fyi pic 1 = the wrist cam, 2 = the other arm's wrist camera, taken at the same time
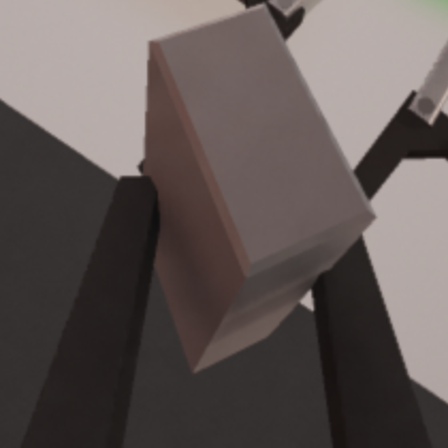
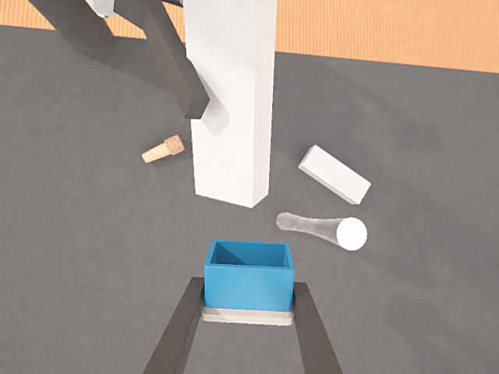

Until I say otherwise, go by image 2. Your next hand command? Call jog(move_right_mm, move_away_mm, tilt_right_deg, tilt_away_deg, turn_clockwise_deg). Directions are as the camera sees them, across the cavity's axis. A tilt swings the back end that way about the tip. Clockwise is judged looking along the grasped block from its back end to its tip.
jog(8.2, -15.6, 2, 5, -26)

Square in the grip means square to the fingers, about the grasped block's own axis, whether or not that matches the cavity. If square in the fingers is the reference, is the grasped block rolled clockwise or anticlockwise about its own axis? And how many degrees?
25° anticlockwise
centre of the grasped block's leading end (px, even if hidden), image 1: (201, 280)
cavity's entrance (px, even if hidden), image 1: (217, 208)
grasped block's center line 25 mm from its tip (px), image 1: (213, 245)
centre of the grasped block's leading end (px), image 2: (232, 195)
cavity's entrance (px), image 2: (250, 253)
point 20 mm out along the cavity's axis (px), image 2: (252, 205)
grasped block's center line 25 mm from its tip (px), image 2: (231, 137)
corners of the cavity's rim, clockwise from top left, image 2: (216, 241), (285, 244), (289, 267), (209, 263)
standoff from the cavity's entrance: 18.4 mm
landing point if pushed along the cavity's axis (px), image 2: (231, 234)
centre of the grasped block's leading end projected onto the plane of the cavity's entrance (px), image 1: (201, 294)
